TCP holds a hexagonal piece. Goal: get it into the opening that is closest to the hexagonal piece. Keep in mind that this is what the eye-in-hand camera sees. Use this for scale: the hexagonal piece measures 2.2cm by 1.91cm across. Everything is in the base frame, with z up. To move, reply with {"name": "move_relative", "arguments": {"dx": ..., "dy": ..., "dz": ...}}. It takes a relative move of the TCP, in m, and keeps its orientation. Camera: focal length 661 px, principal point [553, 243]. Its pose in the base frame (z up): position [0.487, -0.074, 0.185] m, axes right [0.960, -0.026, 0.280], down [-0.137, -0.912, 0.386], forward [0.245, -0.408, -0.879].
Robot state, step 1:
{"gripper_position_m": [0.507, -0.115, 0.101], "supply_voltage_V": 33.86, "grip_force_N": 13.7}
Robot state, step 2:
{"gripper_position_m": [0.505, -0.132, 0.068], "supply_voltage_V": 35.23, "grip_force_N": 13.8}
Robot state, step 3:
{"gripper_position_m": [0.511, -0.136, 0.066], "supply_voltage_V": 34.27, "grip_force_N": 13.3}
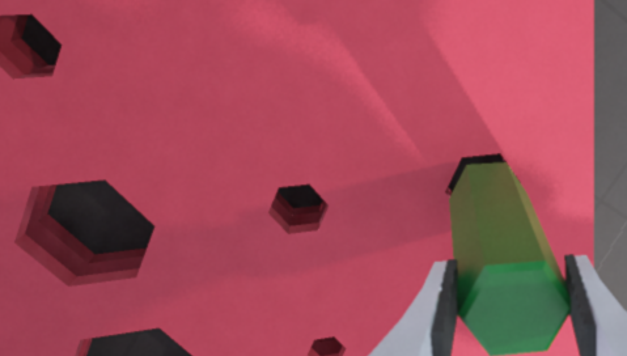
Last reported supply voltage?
34.27 V
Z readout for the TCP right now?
0.066 m
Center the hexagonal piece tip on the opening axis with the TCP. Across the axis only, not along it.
{"name": "move_relative", "arguments": {"dx": 0.000, "dy": 0.000, "dz": 0.000}}
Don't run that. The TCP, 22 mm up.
{"name": "move_relative", "arguments": {"dx": 0.000, "dy": 0.000, "dz": 0.022}}
